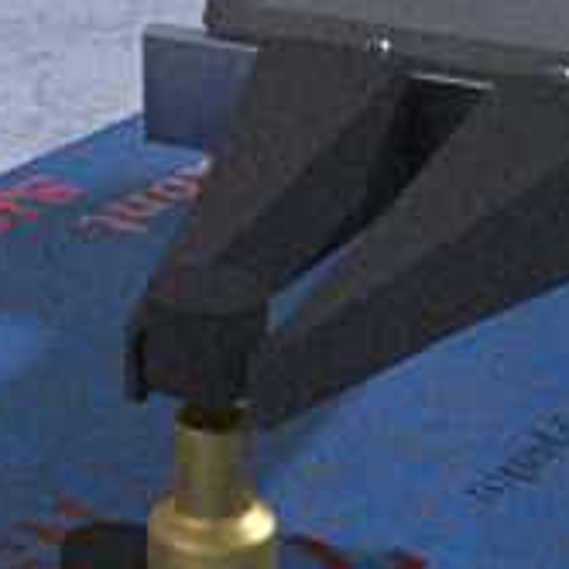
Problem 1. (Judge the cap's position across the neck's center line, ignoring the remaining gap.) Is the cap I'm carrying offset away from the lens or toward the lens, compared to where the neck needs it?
It's offset toward the lens.
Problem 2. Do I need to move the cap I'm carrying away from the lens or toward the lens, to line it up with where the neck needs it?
I need to move it away from the lens.
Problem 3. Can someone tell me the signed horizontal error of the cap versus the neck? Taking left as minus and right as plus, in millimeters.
-1 mm
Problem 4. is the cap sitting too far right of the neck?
no
